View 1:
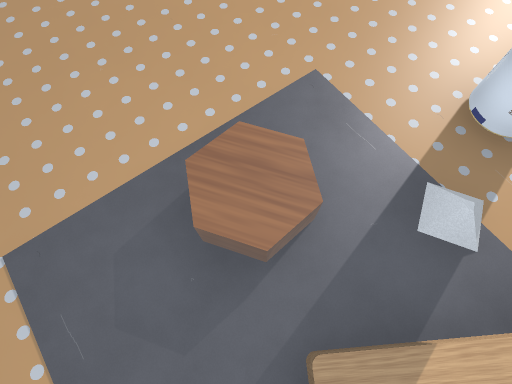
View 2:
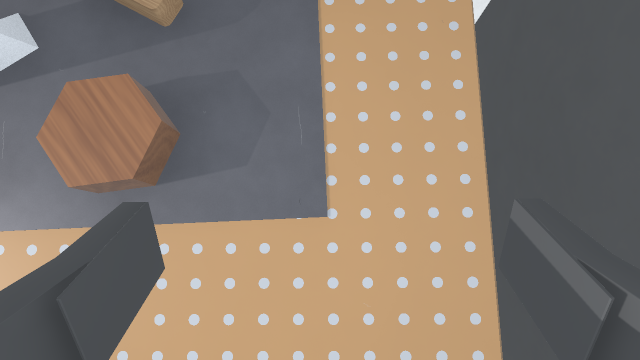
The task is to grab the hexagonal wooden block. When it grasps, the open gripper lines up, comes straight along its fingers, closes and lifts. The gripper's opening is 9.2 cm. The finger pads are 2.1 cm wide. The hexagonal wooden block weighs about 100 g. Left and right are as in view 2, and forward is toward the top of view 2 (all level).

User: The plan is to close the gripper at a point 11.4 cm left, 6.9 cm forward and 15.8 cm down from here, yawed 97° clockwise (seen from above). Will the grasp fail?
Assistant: Yes
